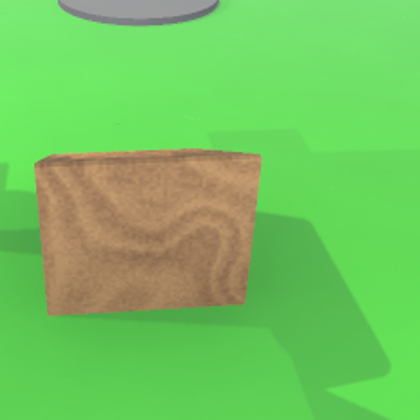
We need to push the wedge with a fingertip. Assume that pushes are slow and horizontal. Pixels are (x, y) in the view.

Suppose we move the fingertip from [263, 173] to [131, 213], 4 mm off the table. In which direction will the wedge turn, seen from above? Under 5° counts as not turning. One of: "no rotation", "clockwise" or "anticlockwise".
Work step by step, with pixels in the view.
In the view, it goes mostly left.
The center of mass is at [138, 201]. Projected to the push's height, it's at [138, 232].
The push's line passes above the center of mass.
Pushing left, above the center of mass, turns it counterclockwise.
Answer: anticlockwise
